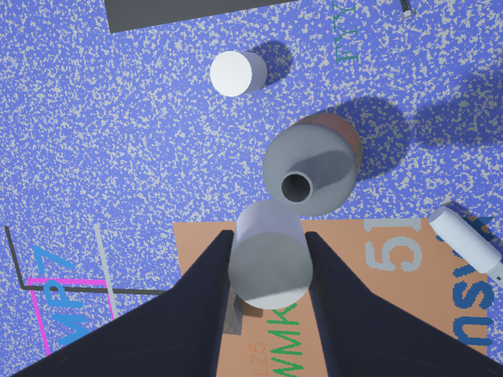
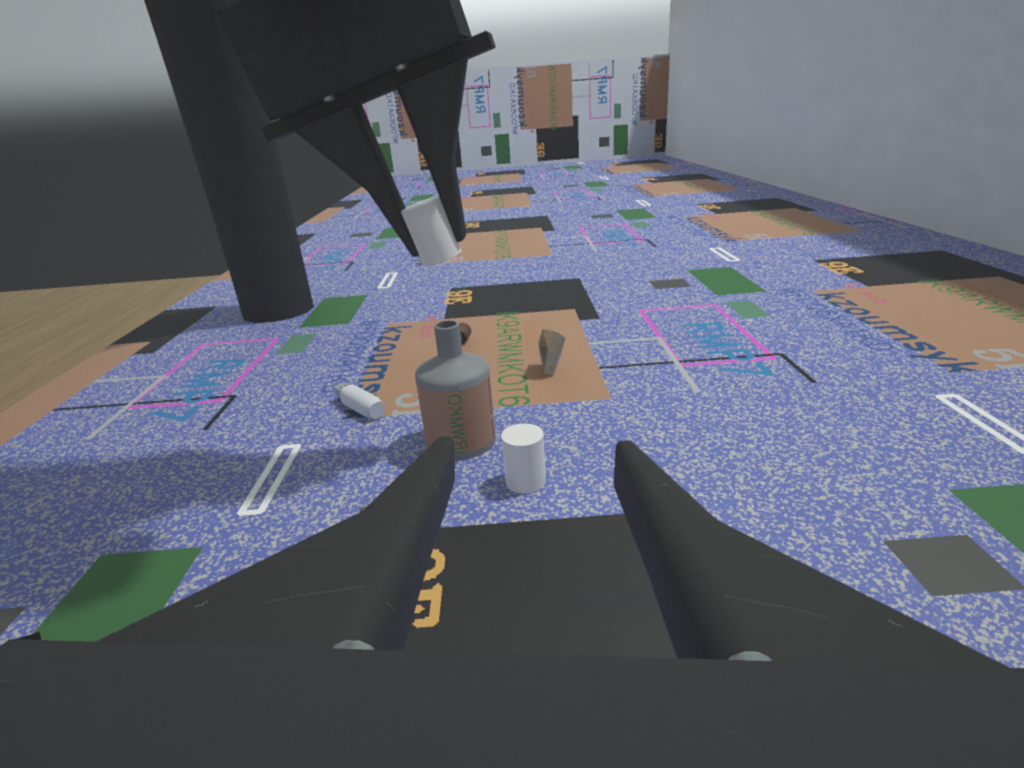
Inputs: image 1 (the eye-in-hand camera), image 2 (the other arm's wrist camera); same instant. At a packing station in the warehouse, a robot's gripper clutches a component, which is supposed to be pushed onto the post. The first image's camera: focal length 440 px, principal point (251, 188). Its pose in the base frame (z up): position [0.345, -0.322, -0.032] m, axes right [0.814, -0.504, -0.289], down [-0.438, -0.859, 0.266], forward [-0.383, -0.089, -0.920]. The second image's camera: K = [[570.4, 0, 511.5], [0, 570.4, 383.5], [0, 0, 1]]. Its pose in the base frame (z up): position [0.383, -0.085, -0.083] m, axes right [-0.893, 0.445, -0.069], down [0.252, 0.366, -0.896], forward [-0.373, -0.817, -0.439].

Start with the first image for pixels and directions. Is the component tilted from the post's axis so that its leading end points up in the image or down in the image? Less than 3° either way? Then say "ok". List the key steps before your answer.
Leading end at (268, 231)
20 mm back along its center line: (269, 259)
If it were straight, that would be at (248, 260)
The difference has a component of 1.9 px up in the image
At about 3.71 px/mm, that's 1.9 / 3.71 = 0.5 mm
Its rear end leans asin(0.5 / 20) = 1° that way, so its leading end points down in the image
Final answer: ok
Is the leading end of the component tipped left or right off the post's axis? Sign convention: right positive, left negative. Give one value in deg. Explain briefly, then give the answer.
Leading end at (268, 231)
20 mm back along its center line: (269, 259)
If it were straight, that would be at (248, 260)
The difference has a component of 21.0 px right
At about 3.93 px/mm, that's 21.0 / 3.93 = 5.3 mm
Its rear end leans asin(5.3 / 20) = 15° that way, so its leading end points left
Final answer: -15
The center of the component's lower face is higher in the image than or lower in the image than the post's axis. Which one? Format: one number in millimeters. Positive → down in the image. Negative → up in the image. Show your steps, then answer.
Leading end at (268, 231), post at (295, 188)
Gap along the axis ≈ 32.2 mm
Pushed straight on, it lands at (291, 199)
Its miss has a component of 11.4 px down in the image
Scale that way ≈ 2.7 px/mm
Offset = 11.4 / 2.7 = 4.2 mm
Final answer: 4.2
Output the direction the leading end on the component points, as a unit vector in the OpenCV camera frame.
[0.02, -0.25, 0.97]
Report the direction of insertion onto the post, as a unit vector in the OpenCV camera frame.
[0.29, -0.27, 0.92]
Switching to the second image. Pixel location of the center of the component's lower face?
(442, 258)
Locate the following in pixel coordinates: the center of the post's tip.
(446, 324)
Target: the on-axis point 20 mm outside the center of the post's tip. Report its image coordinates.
(441, 285)
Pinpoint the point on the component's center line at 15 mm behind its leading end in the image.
(430, 228)
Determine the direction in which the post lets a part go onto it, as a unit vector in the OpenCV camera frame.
[0.07, 0.90, 0.44]
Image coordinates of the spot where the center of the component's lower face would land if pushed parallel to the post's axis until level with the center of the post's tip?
(450, 321)
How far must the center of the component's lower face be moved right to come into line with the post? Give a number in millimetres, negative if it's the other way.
-2.3
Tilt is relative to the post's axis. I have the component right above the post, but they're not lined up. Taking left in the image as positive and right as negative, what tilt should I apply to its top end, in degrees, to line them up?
-15°
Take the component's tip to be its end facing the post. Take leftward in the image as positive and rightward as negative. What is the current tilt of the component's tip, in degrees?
-15°
